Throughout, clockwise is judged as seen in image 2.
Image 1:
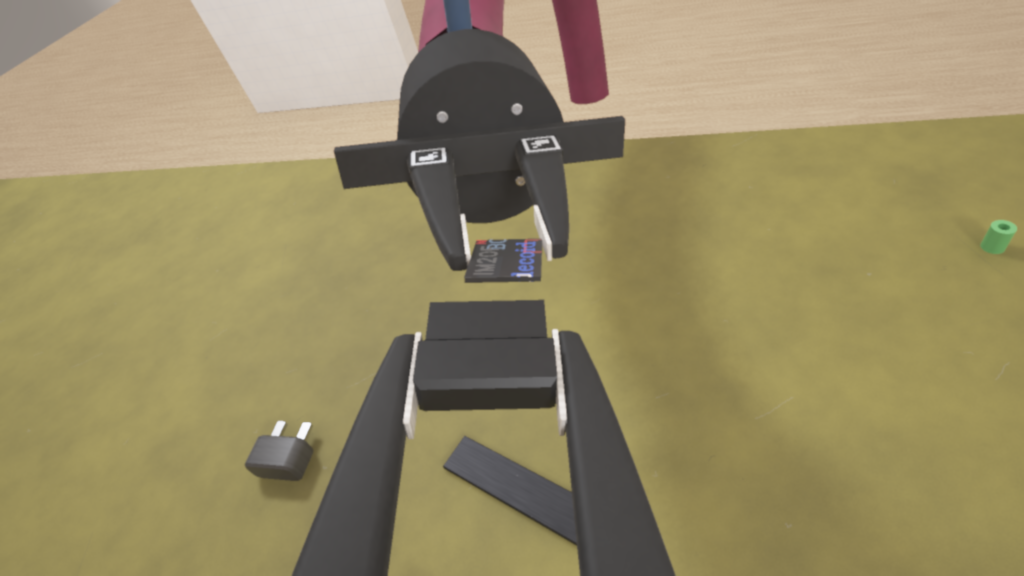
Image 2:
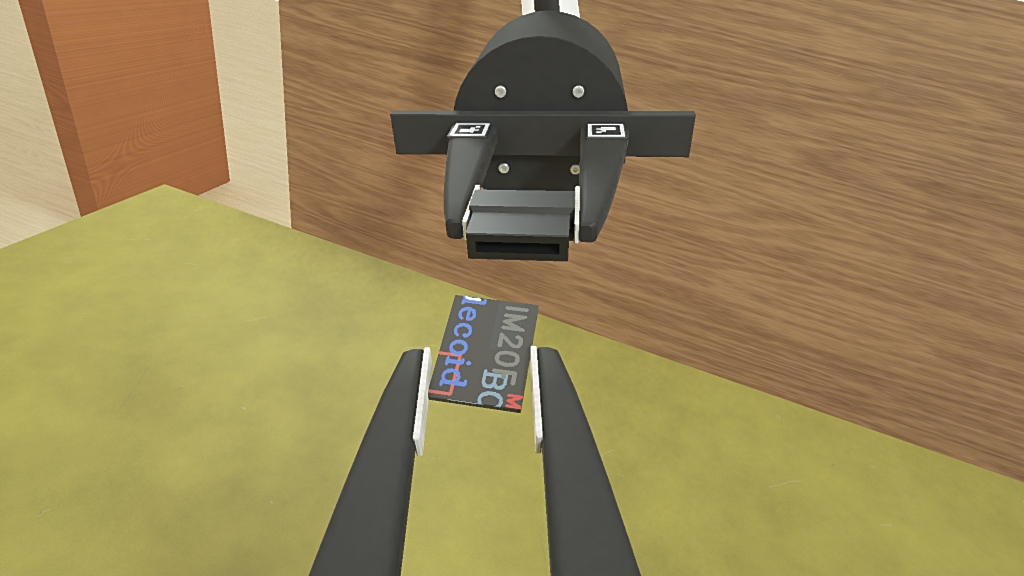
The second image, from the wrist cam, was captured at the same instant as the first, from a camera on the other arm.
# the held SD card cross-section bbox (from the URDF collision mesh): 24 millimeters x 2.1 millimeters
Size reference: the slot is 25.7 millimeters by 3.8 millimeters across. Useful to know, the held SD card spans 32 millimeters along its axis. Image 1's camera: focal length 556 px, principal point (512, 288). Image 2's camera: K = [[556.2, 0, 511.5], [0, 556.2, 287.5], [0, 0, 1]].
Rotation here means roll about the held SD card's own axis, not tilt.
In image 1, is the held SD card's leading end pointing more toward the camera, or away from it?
toward
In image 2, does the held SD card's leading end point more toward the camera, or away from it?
away
